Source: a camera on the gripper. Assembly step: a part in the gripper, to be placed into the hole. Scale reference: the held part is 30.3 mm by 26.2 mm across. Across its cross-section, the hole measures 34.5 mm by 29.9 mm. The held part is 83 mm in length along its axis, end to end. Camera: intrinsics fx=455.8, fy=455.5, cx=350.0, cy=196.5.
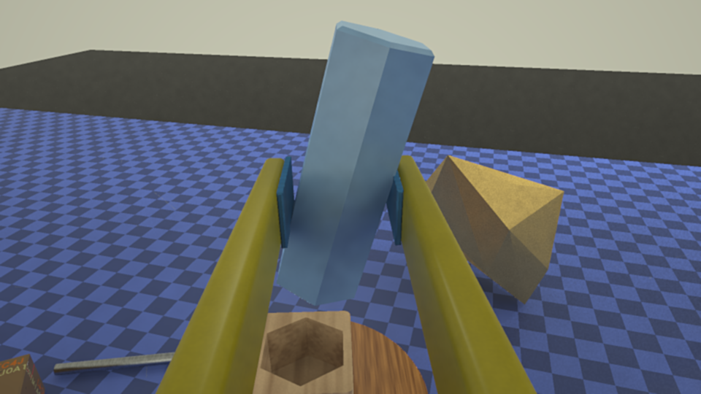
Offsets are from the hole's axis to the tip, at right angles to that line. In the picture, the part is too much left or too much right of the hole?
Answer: Too much right
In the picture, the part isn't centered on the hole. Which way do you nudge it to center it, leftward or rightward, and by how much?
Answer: Leftward, 6 mm
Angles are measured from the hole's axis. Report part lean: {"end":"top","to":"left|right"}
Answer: {"end":"top","to":"right"}
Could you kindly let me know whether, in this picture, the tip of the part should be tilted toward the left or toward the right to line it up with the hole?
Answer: The tip should be tilted toward the right.
